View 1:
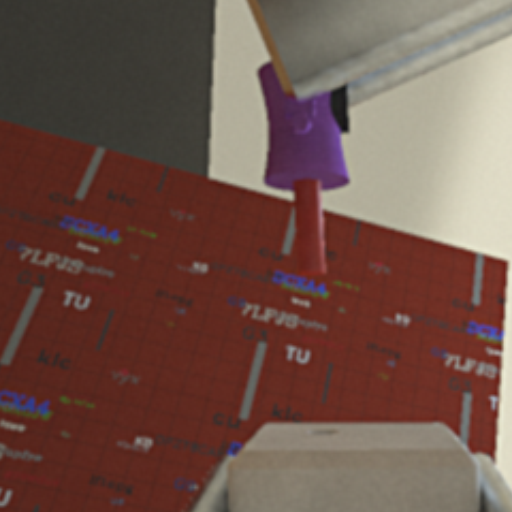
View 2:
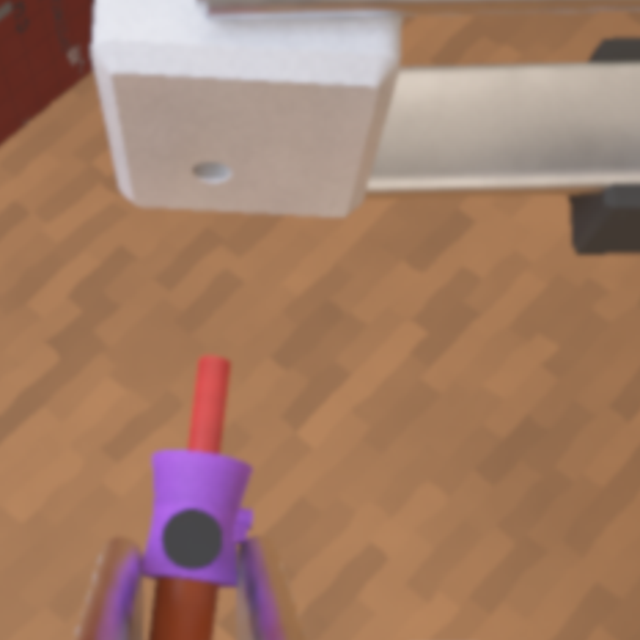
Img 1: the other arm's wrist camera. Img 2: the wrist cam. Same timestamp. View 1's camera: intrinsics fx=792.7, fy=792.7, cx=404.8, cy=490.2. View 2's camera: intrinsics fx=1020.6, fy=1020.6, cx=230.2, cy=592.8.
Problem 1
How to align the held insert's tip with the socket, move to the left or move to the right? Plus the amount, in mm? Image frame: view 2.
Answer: Left, 1.7 mm

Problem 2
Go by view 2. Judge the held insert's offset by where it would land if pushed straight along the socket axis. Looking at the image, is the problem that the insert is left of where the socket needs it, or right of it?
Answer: It's right of it.

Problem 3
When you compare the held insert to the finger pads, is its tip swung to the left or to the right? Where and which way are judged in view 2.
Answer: Right

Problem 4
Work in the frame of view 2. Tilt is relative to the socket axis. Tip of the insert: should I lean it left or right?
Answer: Left.

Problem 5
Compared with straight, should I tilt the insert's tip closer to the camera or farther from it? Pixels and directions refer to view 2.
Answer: Farther from the camera.

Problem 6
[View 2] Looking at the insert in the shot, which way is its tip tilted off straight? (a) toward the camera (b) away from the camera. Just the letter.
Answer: a

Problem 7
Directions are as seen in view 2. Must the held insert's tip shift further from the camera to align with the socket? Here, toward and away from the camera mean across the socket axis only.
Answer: No

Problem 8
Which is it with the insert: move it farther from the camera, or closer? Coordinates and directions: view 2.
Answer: Move it closer to the camera, 1.2 mm.
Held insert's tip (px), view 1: (311, 273)
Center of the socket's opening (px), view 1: (323, 431)
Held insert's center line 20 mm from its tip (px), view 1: (303, 124)
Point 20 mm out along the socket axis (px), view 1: (320, 294)
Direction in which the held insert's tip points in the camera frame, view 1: [0.03, 0.99, 0.14]
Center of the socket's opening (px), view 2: (211, 172)
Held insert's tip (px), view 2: (215, 360)
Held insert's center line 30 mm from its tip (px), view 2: (184, 609)
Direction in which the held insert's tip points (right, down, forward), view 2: [0.12, -0.99, 0.07]
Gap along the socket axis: 22.8 mm
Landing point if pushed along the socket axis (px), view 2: (225, 178)
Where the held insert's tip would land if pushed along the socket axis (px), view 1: (314, 433)

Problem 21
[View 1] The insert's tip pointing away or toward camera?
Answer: toward

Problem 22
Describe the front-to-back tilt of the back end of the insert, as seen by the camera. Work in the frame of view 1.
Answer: Leaning away from the camera

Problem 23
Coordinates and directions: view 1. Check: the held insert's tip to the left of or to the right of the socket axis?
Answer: Left
